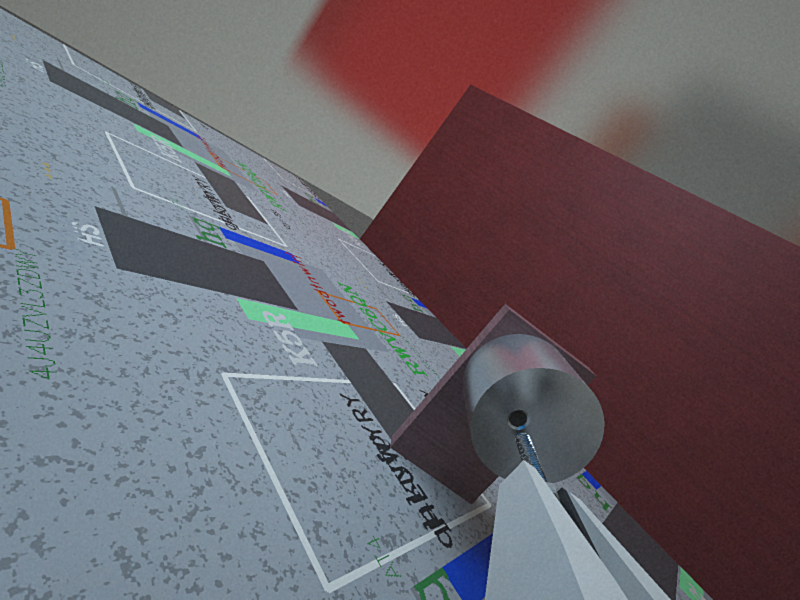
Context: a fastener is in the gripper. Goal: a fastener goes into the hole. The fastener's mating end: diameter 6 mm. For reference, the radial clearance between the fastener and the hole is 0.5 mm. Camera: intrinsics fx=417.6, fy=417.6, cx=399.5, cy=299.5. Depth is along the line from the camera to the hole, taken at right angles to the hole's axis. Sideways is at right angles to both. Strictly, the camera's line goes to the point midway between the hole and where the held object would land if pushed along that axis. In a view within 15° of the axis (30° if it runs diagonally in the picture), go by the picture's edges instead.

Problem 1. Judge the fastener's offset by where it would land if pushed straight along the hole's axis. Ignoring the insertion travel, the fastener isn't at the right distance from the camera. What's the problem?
It's too far from the camera.

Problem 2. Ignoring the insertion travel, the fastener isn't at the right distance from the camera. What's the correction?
Bring it closer to the camera.

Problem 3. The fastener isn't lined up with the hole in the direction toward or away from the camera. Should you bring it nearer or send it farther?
Nearer

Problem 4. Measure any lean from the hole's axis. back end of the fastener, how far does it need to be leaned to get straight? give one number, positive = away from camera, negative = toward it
+3°

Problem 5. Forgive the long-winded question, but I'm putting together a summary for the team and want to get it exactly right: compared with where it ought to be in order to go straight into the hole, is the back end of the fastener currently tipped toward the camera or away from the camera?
Toward

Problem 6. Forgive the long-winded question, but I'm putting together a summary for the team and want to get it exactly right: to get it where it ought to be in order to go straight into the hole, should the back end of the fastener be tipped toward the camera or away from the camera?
Away
